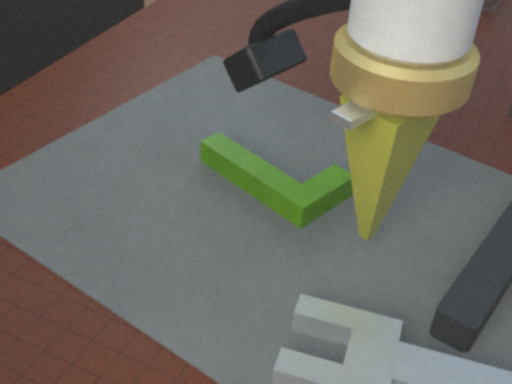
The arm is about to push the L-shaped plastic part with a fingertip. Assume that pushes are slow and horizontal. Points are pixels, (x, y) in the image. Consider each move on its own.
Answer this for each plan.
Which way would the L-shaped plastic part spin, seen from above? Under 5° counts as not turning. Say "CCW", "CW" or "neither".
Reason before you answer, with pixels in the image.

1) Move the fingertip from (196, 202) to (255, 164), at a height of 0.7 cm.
Center of mass: (275, 180)
Looking along the push, its line passes 2.3 cm left of the center of mass.
Pushing on the left turns it clockwise.
Answer: CW

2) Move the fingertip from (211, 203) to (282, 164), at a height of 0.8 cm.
Center of mass: (275, 180)
Looking along the push, its line passes 1.0 cm left of the center of mass.
Pushing on the left turns it clockwise.
Answer: CW

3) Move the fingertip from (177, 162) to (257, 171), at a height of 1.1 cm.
Center of mass: (275, 180)
Looking along the push, its line passes 0.5 cm left of the center of mass.
Pushing on the left turns it clockwise.
Answer: CW
